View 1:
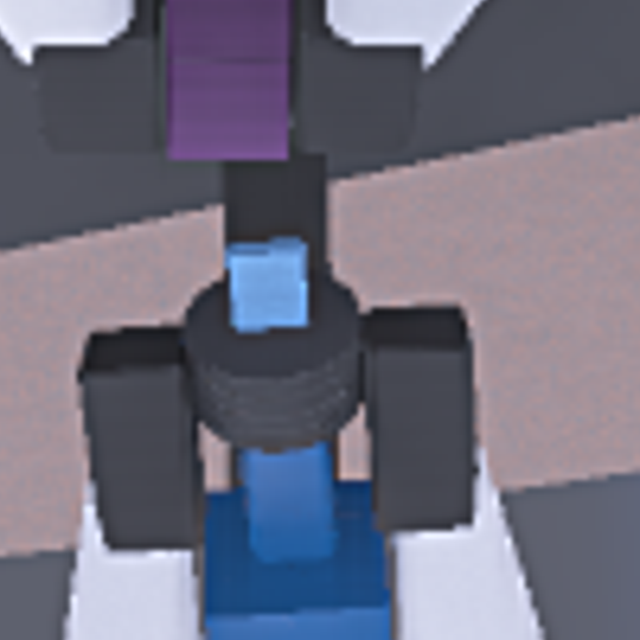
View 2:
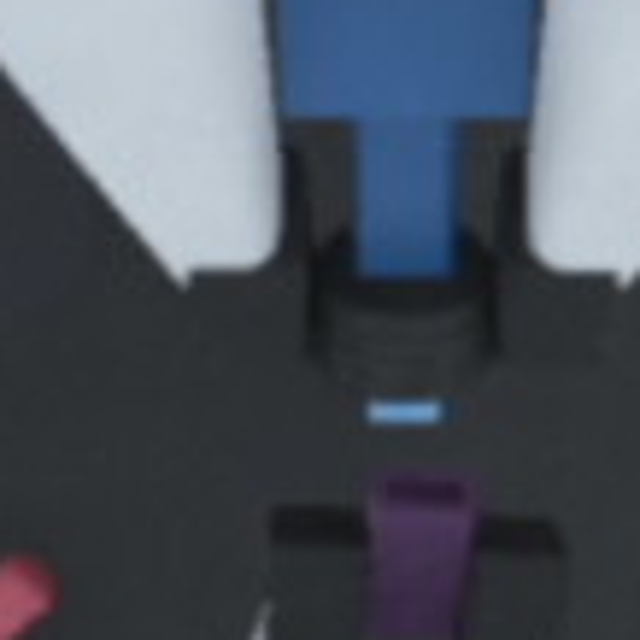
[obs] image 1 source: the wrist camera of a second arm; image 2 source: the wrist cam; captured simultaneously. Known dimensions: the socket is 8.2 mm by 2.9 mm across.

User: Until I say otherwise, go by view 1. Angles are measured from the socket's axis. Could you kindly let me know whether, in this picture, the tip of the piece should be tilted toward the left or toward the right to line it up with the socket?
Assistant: The tip should be tilted toward the right.

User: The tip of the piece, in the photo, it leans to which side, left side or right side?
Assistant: left

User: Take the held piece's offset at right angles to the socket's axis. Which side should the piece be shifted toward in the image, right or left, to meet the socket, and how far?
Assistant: Left, 3.4 mm

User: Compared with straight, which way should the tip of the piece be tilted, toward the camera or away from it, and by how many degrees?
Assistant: Away from the camera, 2.6°

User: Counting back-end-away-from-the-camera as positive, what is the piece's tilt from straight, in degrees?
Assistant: 2.6 degrees

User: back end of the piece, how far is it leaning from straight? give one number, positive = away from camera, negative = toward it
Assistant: +2.6°
